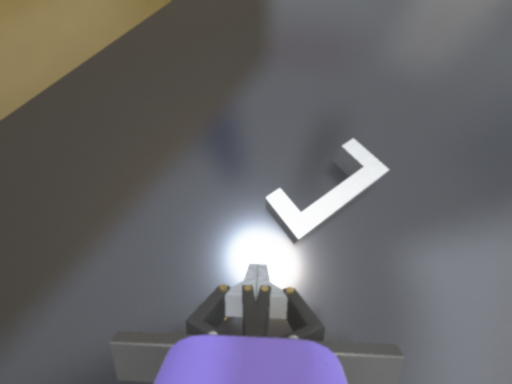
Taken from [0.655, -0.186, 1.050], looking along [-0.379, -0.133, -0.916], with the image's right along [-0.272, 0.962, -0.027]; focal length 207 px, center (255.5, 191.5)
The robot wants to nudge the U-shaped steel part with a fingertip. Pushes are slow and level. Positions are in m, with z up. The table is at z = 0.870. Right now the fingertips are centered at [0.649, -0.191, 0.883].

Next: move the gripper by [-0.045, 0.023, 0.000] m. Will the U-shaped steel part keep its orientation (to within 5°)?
Yes.
